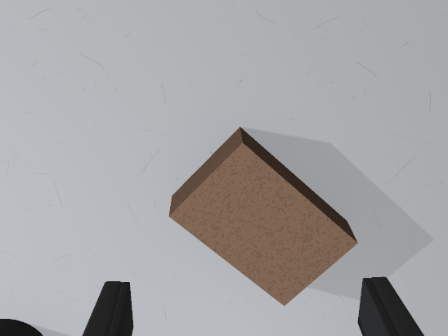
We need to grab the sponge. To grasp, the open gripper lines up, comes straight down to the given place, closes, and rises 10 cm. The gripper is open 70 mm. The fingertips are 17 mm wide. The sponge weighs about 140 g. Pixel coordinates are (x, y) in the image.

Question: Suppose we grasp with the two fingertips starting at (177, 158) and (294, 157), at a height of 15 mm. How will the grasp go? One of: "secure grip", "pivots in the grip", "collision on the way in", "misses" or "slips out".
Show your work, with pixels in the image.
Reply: Way in: clear.
The fingers overlap it by 13 mm from their tips.
They meet a corner or a slope.
That's too steep for friction to hold.
Answer: slips out
